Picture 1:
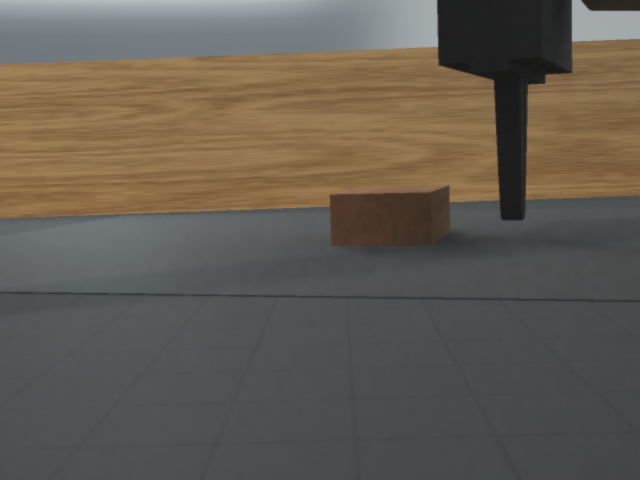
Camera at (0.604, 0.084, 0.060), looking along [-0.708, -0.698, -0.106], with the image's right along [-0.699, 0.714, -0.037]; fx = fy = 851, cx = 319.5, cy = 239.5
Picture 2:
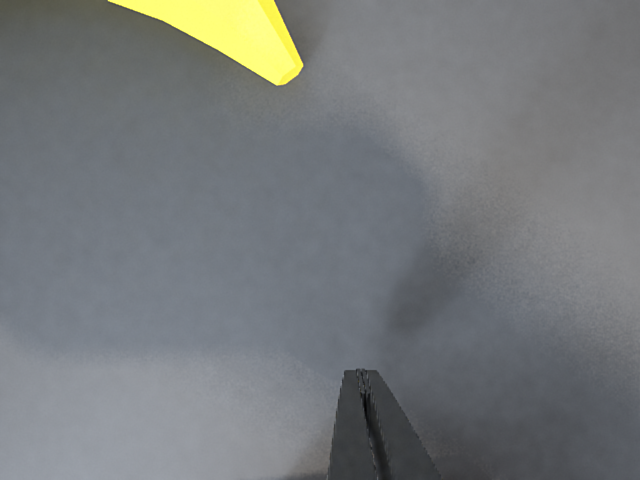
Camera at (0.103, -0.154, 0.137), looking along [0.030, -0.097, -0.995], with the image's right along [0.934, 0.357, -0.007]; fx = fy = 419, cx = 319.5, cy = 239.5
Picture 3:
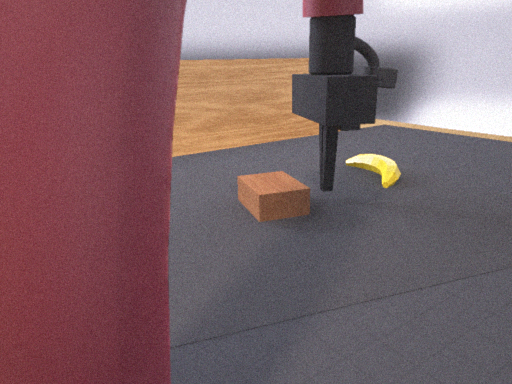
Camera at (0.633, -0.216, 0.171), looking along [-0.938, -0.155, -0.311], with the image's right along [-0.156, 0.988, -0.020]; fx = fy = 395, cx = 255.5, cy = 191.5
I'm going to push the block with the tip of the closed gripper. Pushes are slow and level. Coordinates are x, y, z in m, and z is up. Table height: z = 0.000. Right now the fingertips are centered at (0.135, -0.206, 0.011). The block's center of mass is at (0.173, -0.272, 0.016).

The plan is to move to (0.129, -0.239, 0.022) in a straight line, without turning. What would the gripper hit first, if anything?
Nothing
